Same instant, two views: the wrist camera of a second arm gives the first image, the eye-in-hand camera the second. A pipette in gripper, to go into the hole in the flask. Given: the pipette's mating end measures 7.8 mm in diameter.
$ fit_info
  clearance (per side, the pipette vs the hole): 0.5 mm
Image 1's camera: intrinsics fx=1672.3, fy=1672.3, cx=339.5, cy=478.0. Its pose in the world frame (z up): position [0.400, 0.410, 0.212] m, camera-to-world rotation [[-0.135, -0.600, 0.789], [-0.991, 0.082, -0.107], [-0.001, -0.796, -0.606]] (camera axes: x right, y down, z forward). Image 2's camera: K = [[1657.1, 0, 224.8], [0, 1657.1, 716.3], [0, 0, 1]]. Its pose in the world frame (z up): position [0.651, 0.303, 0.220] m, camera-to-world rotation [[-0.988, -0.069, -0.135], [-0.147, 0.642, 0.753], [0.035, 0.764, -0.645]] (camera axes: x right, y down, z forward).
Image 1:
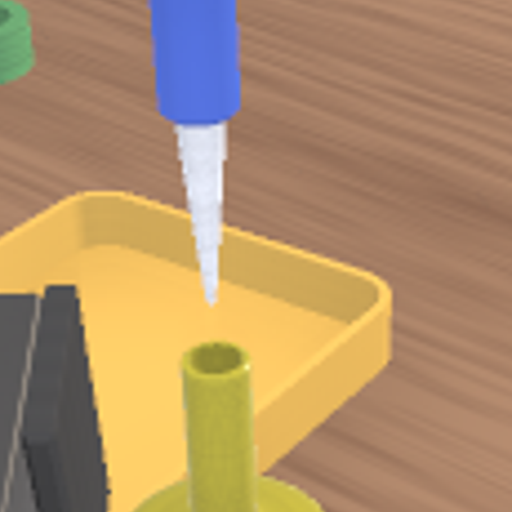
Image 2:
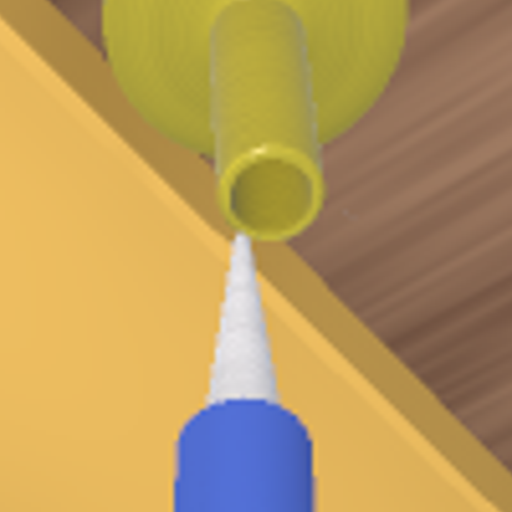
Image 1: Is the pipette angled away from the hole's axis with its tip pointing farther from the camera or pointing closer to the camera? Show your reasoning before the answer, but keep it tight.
Tip at (211, 301)
30 mm back along its center line: (200, 124)
If it were straight, that would be at (201, 127)
The difference has a component of 3.0 px farther from the camera
At about 2.94 px/mm, that's 3.0 / 2.94 = 1.0 mm
Its back end leans asin(1.0 / 30) = 2° that way, so its tip points closer to the camera
Answer: closer
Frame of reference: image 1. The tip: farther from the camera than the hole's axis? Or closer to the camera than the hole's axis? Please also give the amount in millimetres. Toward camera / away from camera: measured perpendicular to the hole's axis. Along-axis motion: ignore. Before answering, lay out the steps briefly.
Image 1: tip at (211, 301), hole at (215, 358)
Image 2: tip at (241, 240), hole at (271, 196)
Let g be the gap along the axis, d the offset away from image 1's camera, and s the offset to the right in image 1
s ≈ -0.2 mm
In image 1 it looks 9.1 mm out along the axis: 0.84 g + 0.55 d = 9.1
In image 2 it looks -3.4 mm across the axis (right is positive): -0.96 d + 0.29 s = -3.4
Solving: g = 8.6 mm, d = 3.5 mm
Answer: farther, 3.5 mm
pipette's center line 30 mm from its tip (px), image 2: (243, 431)
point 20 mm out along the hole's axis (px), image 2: (282, 311)
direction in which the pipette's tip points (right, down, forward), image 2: [0.00, -0.76, 0.65]
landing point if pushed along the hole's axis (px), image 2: (238, 193)
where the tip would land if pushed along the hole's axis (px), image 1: (213, 347)
